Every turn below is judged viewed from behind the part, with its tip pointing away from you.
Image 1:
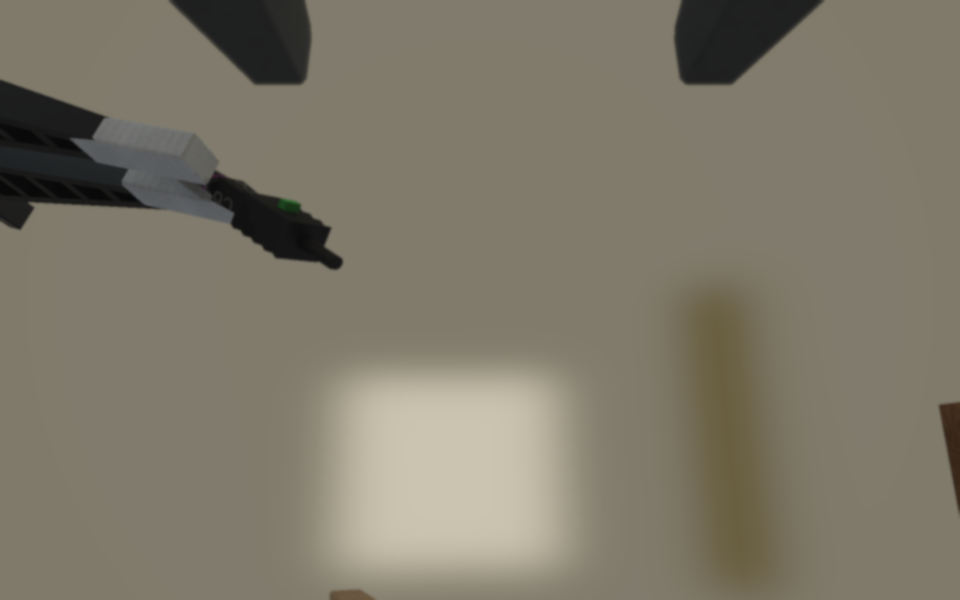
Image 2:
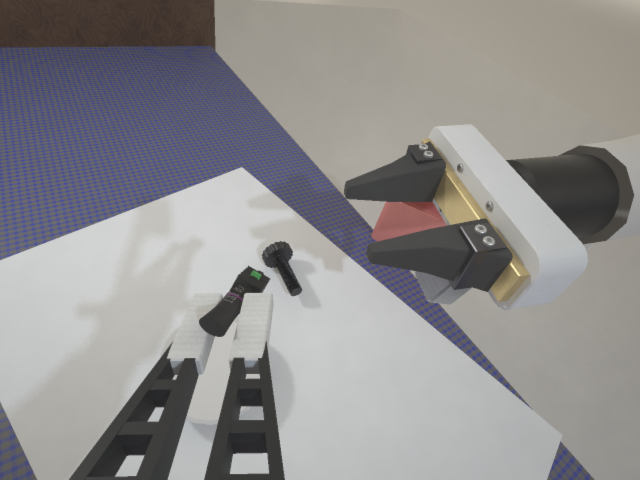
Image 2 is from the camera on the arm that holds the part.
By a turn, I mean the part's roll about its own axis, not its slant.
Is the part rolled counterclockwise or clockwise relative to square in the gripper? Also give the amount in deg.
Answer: Clockwise, 30°
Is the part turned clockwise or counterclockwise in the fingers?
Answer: Clockwise
